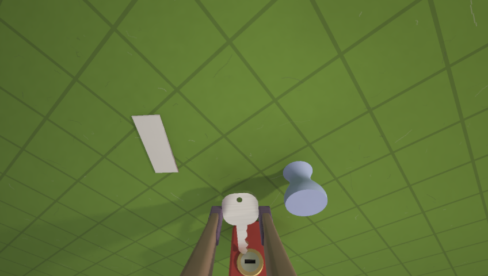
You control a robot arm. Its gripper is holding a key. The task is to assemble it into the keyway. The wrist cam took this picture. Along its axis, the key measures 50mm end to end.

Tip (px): (244, 252)
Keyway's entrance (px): (250, 261)
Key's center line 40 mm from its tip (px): (240, 204)
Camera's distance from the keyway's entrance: 17.0 cm
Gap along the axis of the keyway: 2.0 mm
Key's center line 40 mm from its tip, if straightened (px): (242, 219)
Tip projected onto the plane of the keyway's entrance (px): (244, 253)
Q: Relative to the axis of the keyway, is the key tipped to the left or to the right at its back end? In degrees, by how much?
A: Left, 2.3°
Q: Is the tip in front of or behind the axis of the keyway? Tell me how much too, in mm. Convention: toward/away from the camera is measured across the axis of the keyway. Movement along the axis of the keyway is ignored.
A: Behind, 5.5 mm
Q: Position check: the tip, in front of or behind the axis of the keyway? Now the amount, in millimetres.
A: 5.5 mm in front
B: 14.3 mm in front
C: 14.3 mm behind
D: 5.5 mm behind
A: D
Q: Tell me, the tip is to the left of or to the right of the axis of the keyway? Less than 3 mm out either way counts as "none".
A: Left
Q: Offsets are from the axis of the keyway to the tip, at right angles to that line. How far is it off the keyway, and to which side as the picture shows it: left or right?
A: 4.0 mm to the left
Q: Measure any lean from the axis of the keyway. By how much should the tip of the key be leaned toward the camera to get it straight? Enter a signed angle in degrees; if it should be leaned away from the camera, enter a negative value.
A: -19.2°
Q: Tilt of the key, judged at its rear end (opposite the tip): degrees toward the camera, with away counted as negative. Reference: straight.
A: -19.2°
